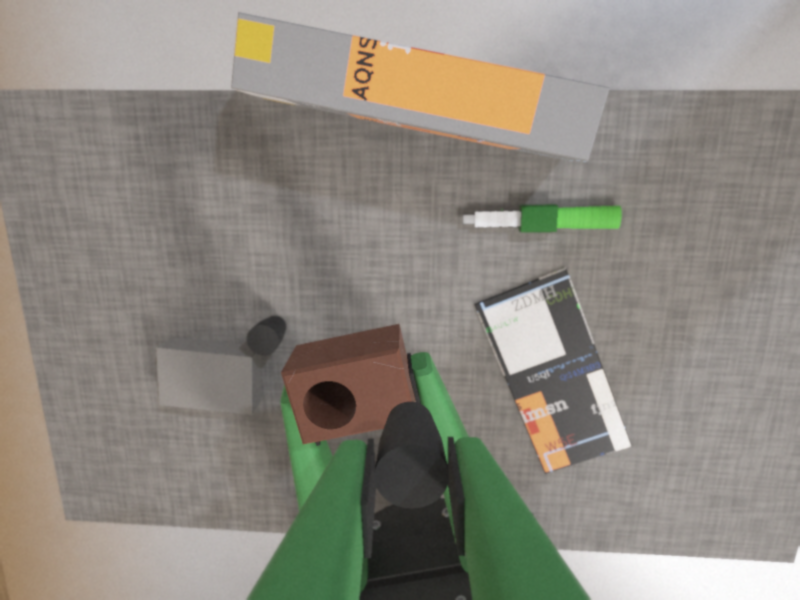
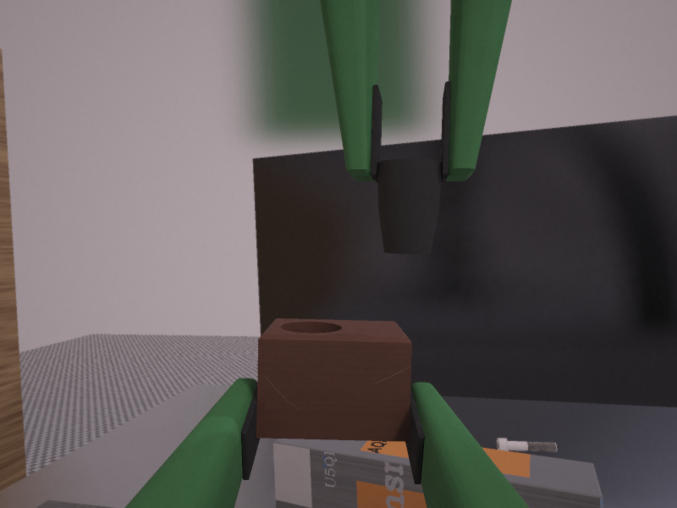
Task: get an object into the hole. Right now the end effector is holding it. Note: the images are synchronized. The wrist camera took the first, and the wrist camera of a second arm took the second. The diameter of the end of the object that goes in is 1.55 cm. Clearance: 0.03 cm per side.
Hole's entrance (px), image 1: x=329, y=405
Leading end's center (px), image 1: x=410, y=421
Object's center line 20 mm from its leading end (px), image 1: x=411, y=469
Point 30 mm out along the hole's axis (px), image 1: x=313, y=461
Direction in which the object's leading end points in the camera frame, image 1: [0.01, -0.31, 0.95]
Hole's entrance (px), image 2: x=311, y=326
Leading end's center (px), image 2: x=407, y=252
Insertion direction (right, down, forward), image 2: [-0.02, 1.00, 0.02]
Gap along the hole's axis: 20 mm
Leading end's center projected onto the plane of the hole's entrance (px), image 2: x=404, y=329
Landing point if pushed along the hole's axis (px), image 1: x=409, y=388
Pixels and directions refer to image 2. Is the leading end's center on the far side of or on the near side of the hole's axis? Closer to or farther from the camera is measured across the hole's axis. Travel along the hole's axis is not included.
Far side
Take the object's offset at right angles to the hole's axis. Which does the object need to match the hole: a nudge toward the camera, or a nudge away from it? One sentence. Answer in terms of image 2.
It needs a nudge toward the camera.
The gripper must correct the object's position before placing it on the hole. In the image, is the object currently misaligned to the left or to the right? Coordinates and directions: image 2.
To the right
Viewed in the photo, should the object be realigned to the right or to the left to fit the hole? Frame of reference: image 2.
Left
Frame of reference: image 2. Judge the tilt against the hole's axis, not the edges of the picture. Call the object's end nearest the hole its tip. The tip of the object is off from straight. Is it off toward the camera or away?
away
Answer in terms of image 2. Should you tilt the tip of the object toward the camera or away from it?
toward
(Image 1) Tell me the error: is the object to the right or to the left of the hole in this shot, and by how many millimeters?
To the right, 23 millimeters
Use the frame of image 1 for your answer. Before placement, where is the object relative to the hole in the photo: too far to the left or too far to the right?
It's too far to the right.
